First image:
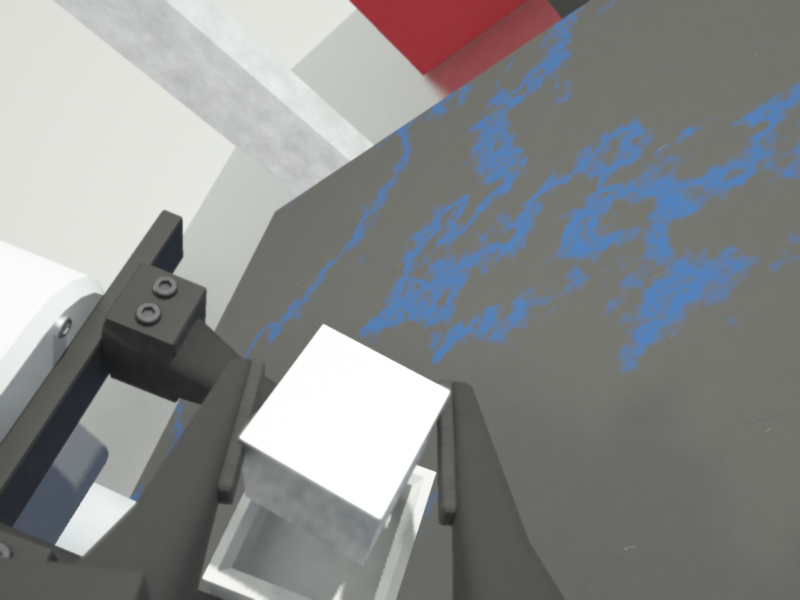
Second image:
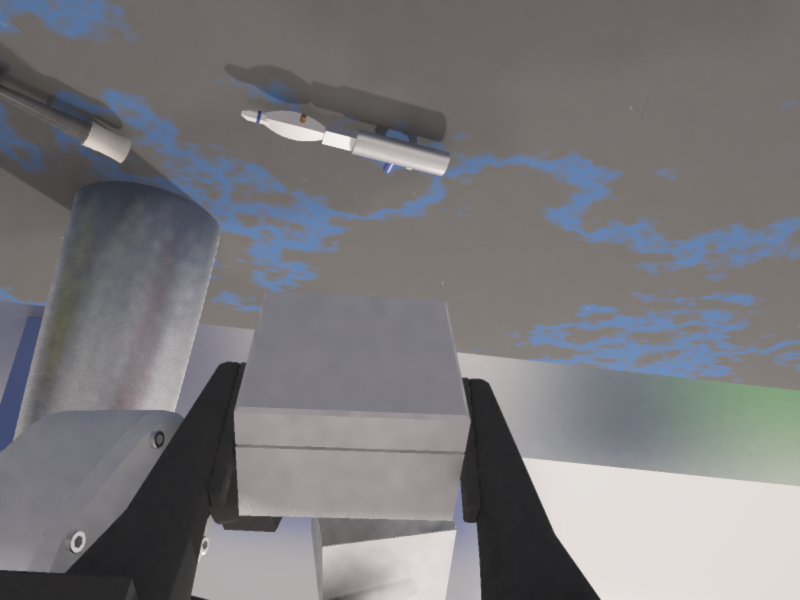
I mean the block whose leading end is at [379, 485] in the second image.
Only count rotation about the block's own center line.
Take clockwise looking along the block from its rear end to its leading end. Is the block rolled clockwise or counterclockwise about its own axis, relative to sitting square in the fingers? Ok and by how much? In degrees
Clockwise, 24°

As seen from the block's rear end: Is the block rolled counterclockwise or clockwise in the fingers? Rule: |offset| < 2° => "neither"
Clockwise

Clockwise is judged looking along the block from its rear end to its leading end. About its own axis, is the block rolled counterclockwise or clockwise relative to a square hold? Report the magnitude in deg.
Clockwise, 24°

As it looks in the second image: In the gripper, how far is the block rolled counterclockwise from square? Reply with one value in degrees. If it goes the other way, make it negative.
24
